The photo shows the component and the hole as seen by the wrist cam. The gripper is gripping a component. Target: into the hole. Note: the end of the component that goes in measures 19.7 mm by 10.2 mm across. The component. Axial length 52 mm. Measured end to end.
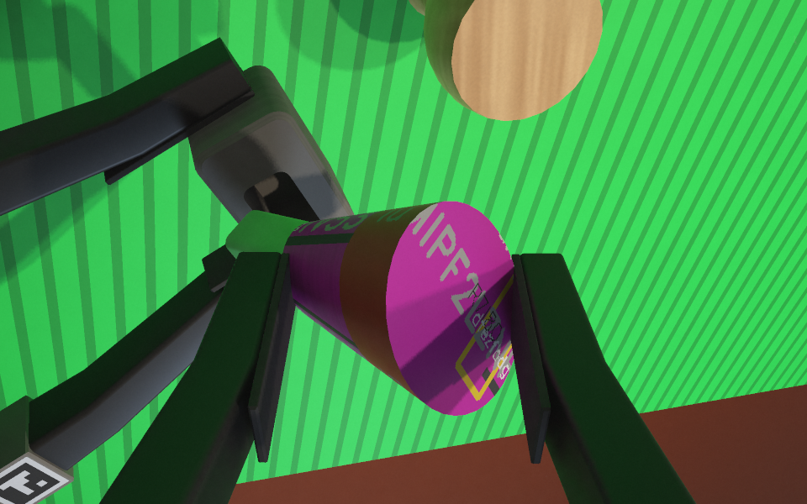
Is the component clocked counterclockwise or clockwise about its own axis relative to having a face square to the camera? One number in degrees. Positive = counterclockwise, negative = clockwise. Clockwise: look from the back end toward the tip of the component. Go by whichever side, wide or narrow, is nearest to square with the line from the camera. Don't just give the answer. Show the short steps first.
Across its tip, its midline runs from [247, 272] to [277, 238]
Square to the camera, that would run from [255, 278] to [269, 233]
So it's rolled about 29° clockwise
Final answer: -29

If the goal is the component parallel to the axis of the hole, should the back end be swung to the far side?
Yes

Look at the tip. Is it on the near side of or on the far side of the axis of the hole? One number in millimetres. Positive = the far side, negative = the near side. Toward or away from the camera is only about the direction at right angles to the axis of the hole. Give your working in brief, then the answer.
Tip at [262, 255], hole at [285, 212]
Gap along the axis ≈ 8.8 mm
Pushed straight in, it lands at [254, 230]
Its miss has a component of 7.5 px to the far side
Scale that way ≈ 3.7 px/mm
Offset = 7.5 / 3.7 = 2.0 mm
Final answer: +2.0

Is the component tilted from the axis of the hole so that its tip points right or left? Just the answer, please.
Left

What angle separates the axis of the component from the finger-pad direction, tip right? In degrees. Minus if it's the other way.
-47
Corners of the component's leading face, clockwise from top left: [253, 207], [299, 267], [271, 301], [221, 242]
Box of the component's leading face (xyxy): [221, 207, 299, 301]
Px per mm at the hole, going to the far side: 3.7
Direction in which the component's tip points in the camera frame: [-0.73, -0.17, 0.66]
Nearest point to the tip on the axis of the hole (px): [294, 237]
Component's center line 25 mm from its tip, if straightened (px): [288, 340]
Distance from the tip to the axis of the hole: 7.6 mm
